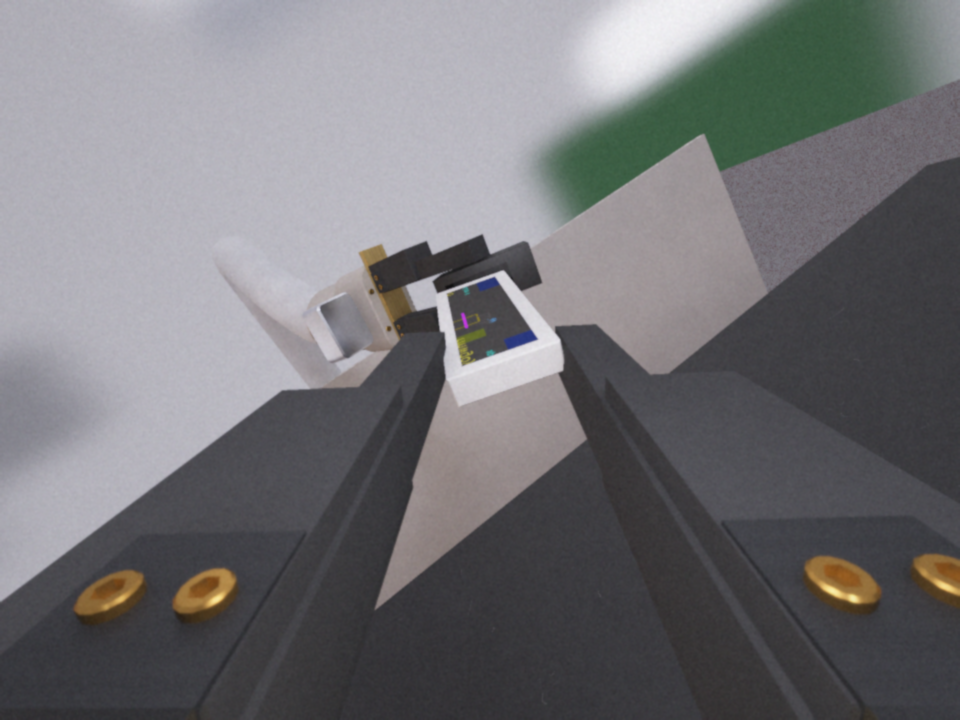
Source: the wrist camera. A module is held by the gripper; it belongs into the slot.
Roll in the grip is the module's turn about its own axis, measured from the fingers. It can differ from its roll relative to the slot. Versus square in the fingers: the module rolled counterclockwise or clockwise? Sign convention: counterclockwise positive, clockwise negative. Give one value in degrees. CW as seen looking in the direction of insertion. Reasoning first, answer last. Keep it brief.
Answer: Across its tip, its midline runs from (440, 303) to (505, 280)
Square in the fingers, that would run from (438, 295) to (506, 288)
So it's rolled about 14° counterclockwise
Answer: 14
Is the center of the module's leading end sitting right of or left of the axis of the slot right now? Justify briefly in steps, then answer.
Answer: Tip at (472, 291), slot at (479, 284)
Gap along the axis ≈ 31.9 mm
Pushed straight in, it lands at (475, 284)
Its miss has a component of 3.8 px left
Scale that way ≈ 1.75 px/mm
Offset = 3.8 / 1.75 = 2.2 mm
Answer: left
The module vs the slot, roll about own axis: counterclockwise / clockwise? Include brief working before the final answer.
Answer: Across its tip, its midline runs from (440, 303) to (505, 280)
Matched to the slot, that would run from (441, 305) to (504, 278)
So it's rolled about 3° clockwise
Answer: clockwise
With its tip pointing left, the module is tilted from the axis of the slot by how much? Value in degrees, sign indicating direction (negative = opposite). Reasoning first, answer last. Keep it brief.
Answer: Tip at (472, 291)
50 mm back along its center line: (487, 325)
If it were straight, that would be at (466, 310)
The difference has a component of 20.9 px right
At about 2.57 px/mm, that's 20.9 / 2.57 = 8.1 mm
Its back end leans asin(8.1 / 50) = 9° that way, so its tip points left
Answer: 9
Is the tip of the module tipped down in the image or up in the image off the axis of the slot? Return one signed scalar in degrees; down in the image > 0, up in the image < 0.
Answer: -7
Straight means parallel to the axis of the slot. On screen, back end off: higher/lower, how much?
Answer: Lower, 7°
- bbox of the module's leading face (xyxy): [437, 271, 507, 311]
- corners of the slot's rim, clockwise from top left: (444, 286), (506, 261), (514, 283), (453, 307)
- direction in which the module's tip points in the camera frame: [-0.13, -0.41, 0.90]
